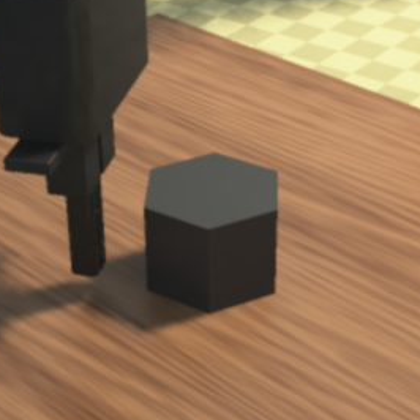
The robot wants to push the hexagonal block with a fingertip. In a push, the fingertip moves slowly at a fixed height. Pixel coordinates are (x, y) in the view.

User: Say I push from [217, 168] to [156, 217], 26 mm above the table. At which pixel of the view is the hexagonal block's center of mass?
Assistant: [212, 230]

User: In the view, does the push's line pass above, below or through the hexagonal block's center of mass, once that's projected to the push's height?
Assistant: Above it

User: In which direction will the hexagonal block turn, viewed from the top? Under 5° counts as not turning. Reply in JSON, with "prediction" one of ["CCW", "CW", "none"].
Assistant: {"prediction": "CCW"}
